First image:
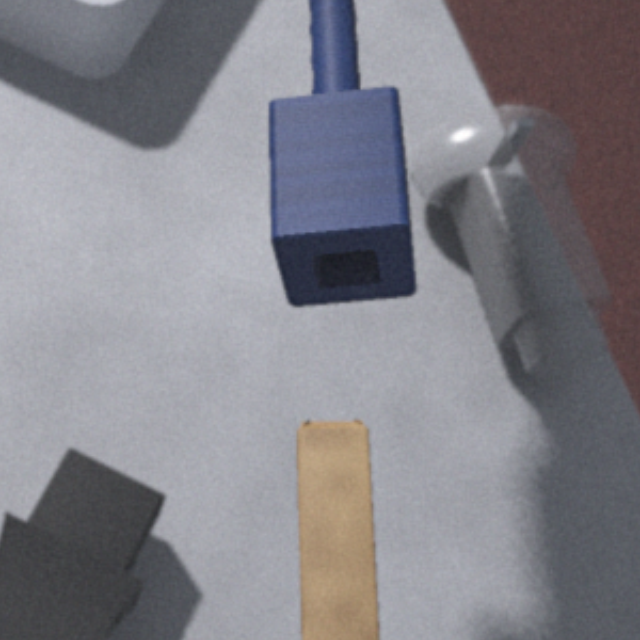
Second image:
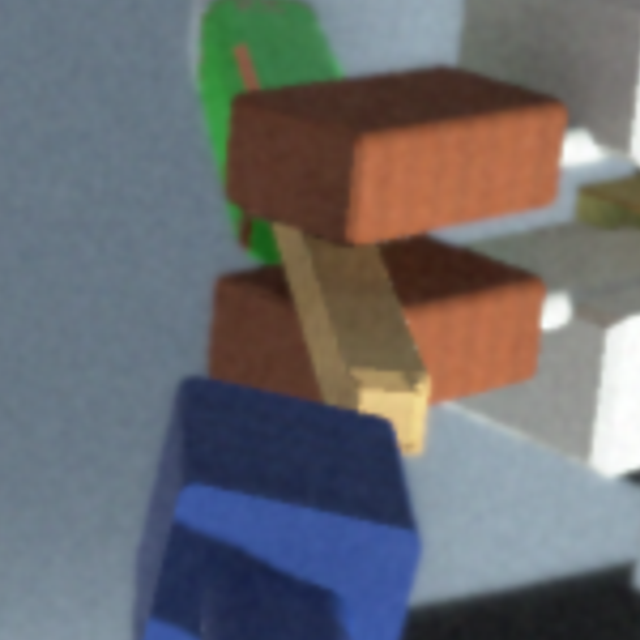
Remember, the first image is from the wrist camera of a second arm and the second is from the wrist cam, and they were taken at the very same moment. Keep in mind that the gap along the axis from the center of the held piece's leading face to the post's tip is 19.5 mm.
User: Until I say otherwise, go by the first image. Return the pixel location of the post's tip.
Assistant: (331, 429)

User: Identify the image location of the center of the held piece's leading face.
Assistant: (346, 269)

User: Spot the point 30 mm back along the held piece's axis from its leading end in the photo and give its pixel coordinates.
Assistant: (333, 19)

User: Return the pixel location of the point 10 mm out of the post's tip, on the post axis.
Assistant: (326, 314)

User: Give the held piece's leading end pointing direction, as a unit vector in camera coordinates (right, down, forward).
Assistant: [0.01, 0.87, -0.50]

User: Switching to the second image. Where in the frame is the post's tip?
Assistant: (385, 417)

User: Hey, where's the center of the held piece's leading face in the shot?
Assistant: (263, 496)

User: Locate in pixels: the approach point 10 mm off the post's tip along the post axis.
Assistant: (407, 480)

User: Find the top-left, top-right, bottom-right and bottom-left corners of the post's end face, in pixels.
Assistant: (352, 379), (425, 385), (418, 454), (344, 449)

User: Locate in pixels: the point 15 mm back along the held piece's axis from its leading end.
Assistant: (275, 616)

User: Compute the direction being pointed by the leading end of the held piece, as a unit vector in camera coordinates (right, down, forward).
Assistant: [0.03, -0.21, 0.98]

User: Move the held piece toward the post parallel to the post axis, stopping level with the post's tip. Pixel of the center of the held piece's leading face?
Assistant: (237, 371)

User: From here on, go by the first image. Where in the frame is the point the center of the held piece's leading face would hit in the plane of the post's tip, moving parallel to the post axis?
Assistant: (356, 473)

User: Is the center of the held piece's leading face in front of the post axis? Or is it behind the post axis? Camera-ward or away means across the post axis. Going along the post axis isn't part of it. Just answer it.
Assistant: behind

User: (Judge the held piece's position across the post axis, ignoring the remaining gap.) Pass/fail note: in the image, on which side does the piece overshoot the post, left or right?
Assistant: Right

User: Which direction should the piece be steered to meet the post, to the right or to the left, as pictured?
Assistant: It should be steered to the left.

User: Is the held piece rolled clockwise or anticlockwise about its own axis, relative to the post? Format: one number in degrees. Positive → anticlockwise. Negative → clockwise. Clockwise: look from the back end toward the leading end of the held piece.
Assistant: -8

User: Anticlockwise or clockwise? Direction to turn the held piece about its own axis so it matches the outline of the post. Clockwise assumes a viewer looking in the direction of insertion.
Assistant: anticlockwise

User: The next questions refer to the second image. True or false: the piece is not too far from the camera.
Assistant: True

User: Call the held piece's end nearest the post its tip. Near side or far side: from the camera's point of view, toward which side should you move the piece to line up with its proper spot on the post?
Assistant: Far side
